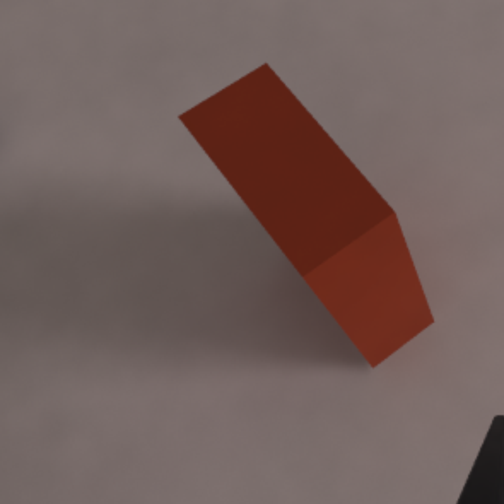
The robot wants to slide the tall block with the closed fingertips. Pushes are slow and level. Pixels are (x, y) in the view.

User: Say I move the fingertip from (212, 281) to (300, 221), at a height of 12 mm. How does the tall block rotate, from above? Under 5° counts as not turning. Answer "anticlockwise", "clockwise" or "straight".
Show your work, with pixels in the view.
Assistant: In the view, it goes mostly right.
The center of mass is at (326, 235). Projected to the push's height, it's at (349, 273).
The push's line passes above the center of mass.
Pushing right, above the center of mass, turns it clockwise.
Answer: clockwise
